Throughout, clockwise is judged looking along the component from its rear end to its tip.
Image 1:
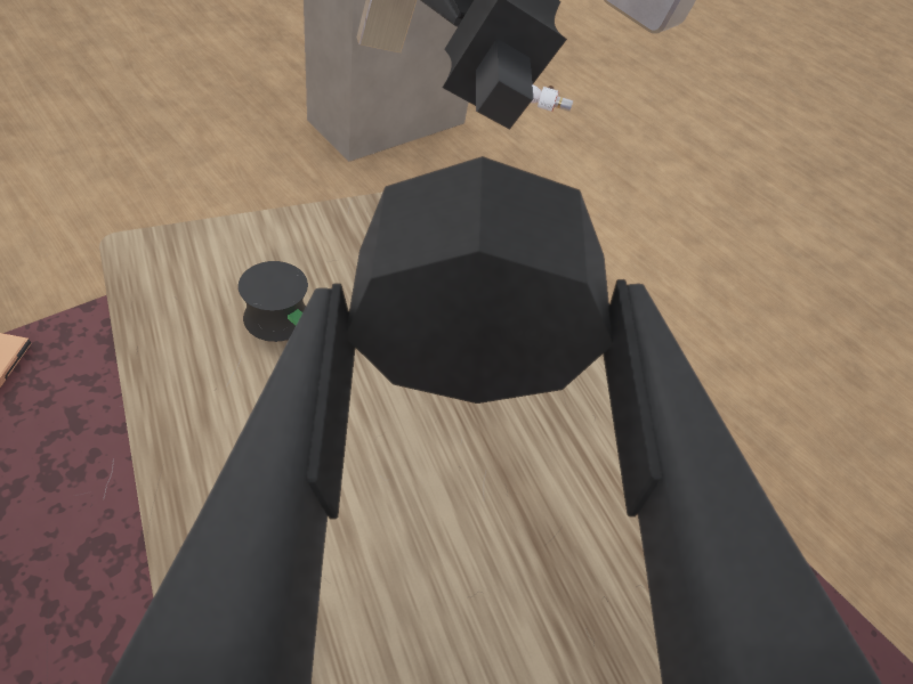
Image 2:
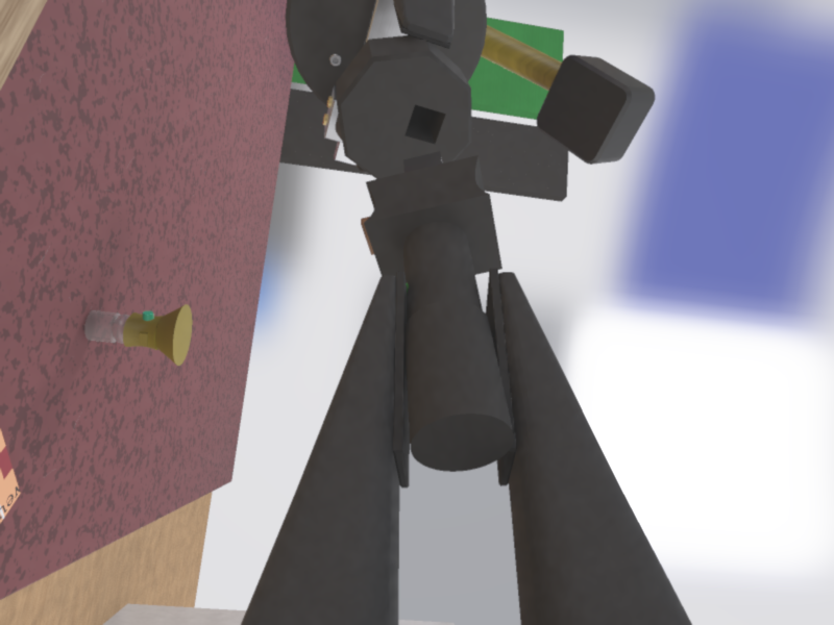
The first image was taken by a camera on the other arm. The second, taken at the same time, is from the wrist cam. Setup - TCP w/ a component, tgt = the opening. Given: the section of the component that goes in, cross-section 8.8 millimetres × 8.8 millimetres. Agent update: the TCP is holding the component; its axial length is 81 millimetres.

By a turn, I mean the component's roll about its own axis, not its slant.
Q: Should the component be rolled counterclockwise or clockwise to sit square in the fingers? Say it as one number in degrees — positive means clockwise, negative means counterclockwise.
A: 11
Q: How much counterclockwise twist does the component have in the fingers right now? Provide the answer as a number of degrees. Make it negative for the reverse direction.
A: 11
